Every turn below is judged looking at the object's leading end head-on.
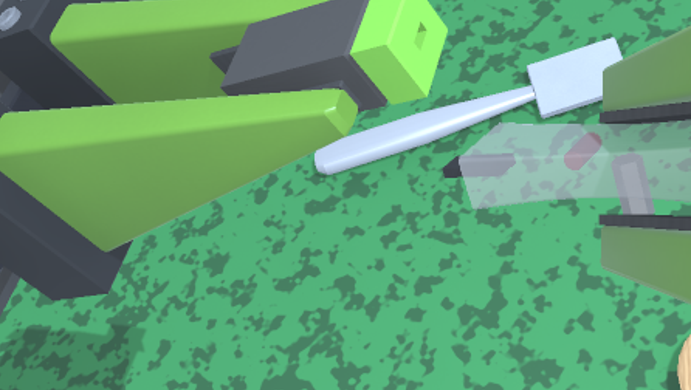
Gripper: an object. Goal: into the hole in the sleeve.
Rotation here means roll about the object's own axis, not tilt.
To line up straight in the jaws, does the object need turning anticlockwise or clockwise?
anticlockwise
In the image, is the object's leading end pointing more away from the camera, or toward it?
away
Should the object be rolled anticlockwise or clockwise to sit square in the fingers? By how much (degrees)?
27° anticlockwise
